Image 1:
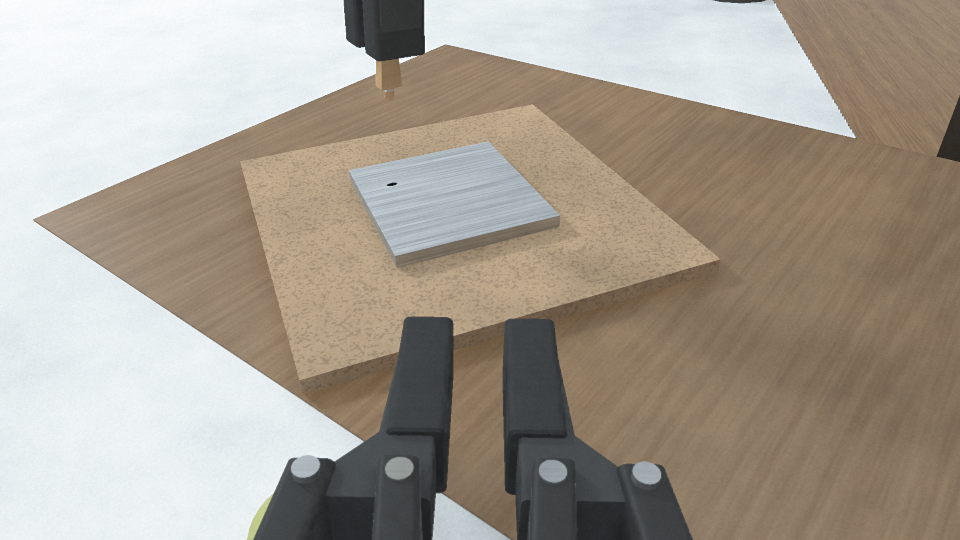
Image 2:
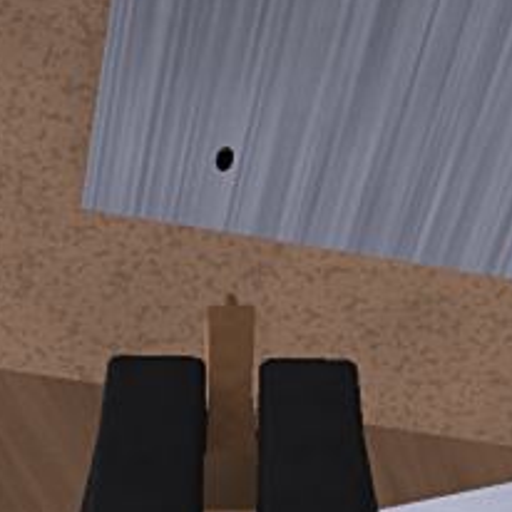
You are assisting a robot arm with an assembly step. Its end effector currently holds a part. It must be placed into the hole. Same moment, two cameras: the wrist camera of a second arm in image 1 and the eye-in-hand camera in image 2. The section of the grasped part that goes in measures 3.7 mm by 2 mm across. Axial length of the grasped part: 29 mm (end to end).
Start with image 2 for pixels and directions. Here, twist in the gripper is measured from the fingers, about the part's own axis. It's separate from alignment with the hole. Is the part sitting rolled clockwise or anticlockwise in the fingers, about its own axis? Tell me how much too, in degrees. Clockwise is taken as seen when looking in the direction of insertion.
0.0 degrees
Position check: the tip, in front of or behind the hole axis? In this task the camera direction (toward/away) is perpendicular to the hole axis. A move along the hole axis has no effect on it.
in front
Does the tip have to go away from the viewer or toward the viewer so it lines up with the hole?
away
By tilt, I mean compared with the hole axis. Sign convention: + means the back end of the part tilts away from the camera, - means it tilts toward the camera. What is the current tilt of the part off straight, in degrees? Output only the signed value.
-2.6
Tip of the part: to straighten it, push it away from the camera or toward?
Toward
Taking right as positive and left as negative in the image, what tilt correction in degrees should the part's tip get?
1.6°
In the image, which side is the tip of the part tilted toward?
Left
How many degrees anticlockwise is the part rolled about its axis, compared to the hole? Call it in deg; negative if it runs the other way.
9.8
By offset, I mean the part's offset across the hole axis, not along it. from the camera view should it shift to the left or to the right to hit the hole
to the left
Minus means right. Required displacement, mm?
1.5 mm
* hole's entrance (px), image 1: (392, 184)
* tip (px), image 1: (389, 100)
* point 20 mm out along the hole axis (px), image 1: (386, 135)
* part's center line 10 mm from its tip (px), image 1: (388, 72)
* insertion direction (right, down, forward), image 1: [0.03, 0.81, 0.58]
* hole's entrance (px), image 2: (224, 159)
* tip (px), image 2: (229, 305)
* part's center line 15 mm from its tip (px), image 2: (230, 389)
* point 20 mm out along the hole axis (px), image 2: (220, 249)
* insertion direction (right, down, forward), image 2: [0.02, -0.63, 0.78]
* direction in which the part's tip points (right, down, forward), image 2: [-0.01, -0.59, 0.81]
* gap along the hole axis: 33.6 mm
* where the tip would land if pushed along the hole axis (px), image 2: (236, 145)
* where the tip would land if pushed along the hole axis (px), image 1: (399, 184)
